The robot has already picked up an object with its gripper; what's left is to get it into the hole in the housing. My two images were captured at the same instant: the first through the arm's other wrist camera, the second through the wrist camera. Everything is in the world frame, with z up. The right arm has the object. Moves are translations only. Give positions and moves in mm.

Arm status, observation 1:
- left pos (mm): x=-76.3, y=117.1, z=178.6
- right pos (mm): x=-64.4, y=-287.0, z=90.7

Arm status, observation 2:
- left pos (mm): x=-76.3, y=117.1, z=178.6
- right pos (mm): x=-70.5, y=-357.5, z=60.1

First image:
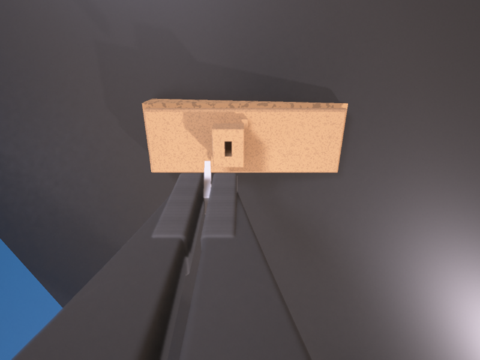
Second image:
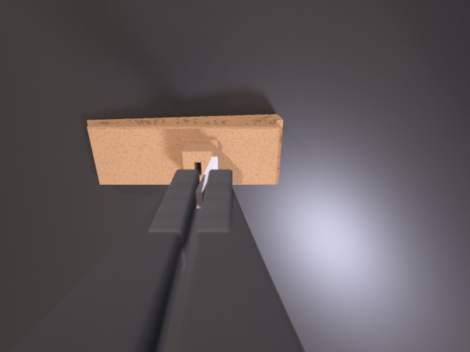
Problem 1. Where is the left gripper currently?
x=-76.3, y=117.1, z=178.6

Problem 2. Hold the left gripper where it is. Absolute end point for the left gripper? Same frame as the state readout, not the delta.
x=-76.3, y=117.1, z=178.6
